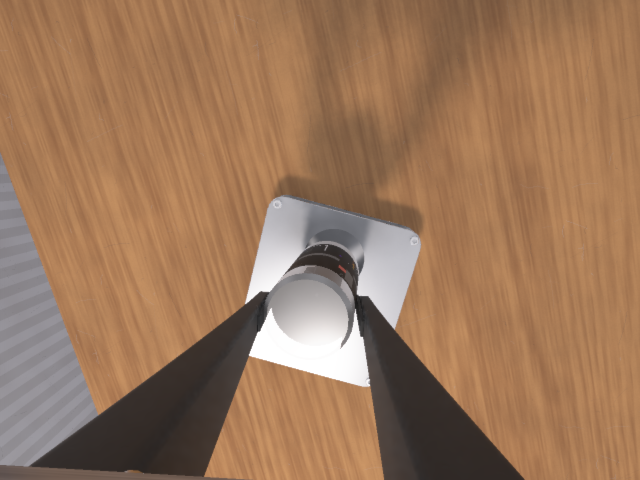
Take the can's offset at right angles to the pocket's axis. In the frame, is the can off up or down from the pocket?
down

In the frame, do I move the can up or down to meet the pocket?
up

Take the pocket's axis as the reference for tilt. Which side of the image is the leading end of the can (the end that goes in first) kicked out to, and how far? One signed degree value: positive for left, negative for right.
-4°

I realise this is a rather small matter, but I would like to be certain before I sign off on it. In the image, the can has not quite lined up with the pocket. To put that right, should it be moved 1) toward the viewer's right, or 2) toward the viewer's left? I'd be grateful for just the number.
1

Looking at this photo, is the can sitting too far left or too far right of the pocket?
It's sitting too far left.

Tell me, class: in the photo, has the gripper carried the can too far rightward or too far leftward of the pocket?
It has carried it too far leftward.
